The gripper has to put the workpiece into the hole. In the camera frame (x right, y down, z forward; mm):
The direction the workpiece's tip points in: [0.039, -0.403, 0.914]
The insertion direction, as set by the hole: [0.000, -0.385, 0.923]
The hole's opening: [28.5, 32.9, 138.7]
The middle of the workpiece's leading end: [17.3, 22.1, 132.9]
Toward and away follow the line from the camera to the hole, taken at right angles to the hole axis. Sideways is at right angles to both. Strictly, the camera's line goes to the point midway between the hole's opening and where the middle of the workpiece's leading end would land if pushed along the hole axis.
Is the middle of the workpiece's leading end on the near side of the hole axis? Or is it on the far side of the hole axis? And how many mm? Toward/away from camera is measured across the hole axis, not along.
near side, 14.9 mm
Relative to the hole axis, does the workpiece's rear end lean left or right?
left
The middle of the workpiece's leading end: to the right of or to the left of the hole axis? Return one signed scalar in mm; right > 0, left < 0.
-7.3
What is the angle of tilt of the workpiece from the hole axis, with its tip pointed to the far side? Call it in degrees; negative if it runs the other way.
0
